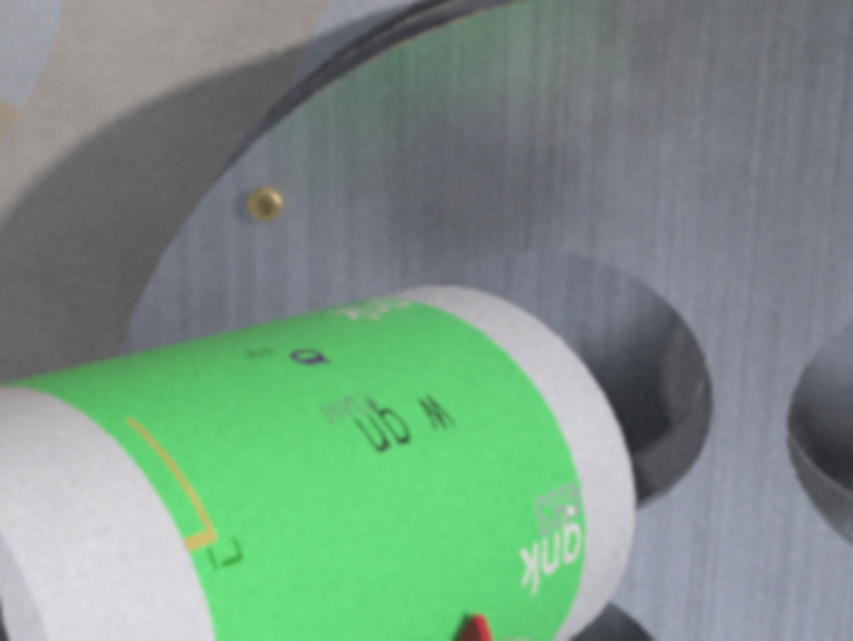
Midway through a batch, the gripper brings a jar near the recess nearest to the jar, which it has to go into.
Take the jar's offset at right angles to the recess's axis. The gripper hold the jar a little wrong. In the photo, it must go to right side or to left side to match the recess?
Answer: Right side
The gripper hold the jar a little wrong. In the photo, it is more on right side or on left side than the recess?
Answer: Left side
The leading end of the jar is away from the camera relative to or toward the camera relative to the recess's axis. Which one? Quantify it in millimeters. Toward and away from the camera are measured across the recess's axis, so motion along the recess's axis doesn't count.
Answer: Toward, 10.6 mm
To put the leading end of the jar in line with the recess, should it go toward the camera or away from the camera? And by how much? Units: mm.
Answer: Away, 10.6 mm
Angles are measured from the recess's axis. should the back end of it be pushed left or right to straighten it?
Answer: right
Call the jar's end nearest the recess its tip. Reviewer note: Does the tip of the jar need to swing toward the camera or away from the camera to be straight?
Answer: The tip needs to swing 11.8° toward the camera.
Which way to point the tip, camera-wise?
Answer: Toward the camera.
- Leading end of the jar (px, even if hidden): [469, 462]
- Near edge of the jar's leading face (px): [500, 309]
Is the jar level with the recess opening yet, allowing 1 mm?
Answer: No
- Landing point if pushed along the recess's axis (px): [492, 316]
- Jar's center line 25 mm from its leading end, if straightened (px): [449, 585]
